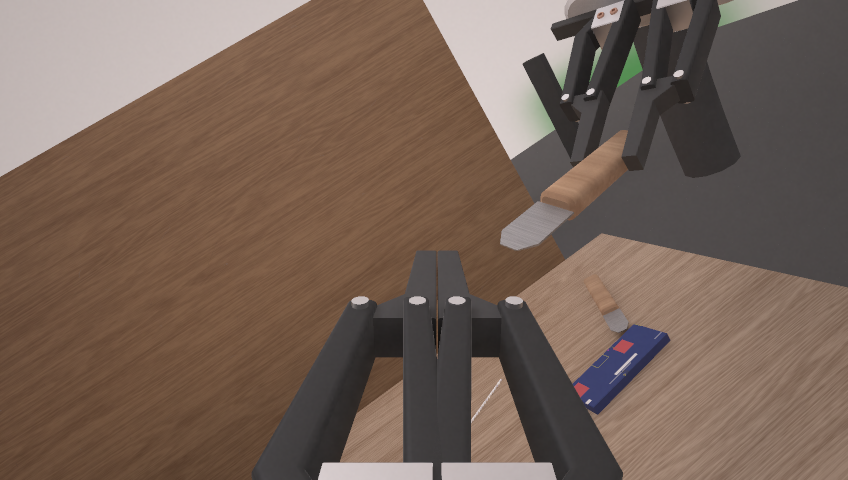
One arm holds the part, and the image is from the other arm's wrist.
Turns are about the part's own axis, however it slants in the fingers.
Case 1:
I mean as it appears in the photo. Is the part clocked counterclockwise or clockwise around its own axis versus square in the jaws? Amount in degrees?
16° clockwise
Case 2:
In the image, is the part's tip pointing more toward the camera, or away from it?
toward
